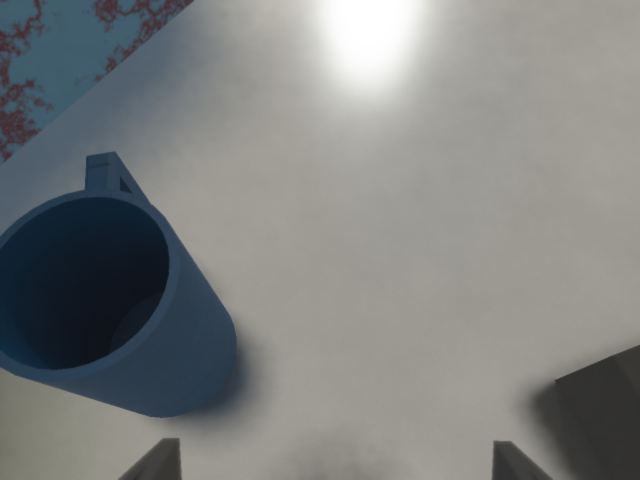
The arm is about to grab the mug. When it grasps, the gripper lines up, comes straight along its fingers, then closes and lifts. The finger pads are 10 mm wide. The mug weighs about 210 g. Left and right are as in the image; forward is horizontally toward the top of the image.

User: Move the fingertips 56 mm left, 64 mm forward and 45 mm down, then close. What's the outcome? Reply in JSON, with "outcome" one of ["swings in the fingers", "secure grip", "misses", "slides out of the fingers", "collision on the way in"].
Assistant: {"outcome": "secure grip"}

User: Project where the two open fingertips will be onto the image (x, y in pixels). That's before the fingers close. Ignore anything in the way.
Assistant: (83, 262) and (259, 261)
